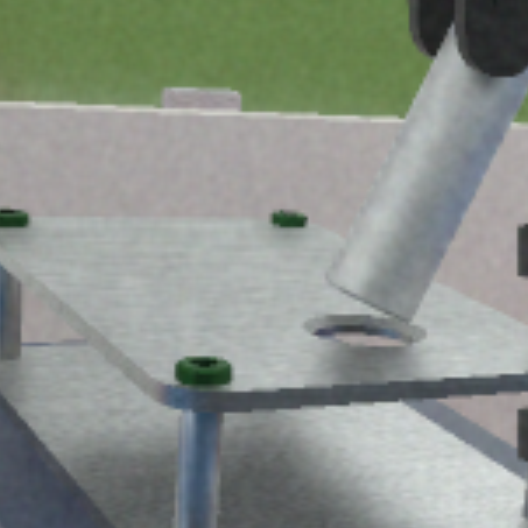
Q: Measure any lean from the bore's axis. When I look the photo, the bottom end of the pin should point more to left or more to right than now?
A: right
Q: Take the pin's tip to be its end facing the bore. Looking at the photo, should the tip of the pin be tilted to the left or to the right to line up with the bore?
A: To the right.
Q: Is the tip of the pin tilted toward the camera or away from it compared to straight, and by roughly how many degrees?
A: Toward the camera, 11°
